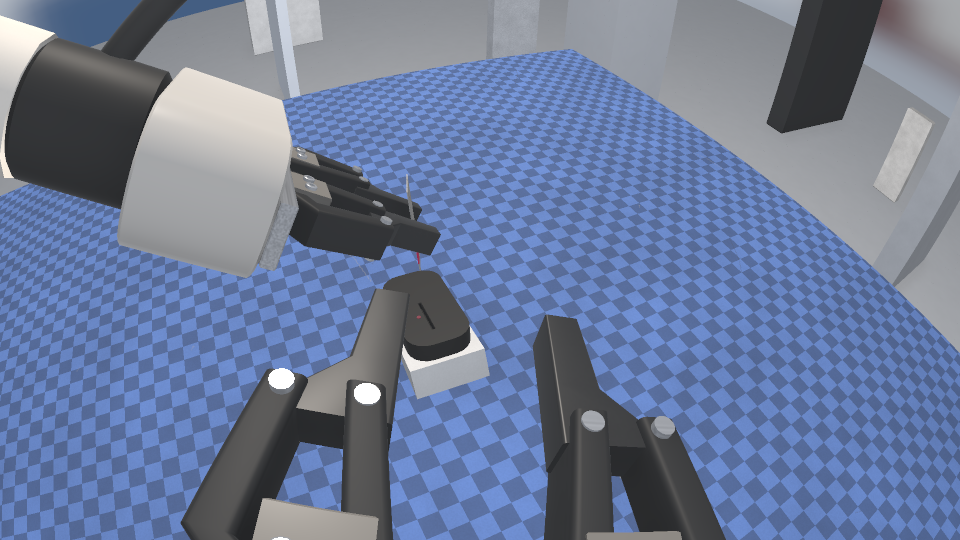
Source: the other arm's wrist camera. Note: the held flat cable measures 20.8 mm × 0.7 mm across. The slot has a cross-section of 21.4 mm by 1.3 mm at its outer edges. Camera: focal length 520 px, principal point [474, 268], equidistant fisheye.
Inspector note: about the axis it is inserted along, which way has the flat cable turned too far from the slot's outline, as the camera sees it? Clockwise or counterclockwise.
clockwise
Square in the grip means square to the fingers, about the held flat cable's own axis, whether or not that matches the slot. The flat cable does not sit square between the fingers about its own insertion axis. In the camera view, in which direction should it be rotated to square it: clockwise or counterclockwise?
Counterclockwise
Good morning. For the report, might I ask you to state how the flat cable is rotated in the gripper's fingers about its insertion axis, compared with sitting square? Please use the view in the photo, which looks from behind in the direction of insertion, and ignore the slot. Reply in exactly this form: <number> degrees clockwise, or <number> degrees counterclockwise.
16 degrees clockwise
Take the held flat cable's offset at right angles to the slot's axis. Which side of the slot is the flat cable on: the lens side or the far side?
the far side
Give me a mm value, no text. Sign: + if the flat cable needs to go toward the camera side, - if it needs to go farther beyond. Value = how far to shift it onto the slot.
15.5
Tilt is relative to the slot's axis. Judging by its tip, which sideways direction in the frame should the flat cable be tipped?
Left
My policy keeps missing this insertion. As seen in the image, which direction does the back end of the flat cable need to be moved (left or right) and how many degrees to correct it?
Right, 2 degrees
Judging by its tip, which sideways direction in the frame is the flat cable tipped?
Right
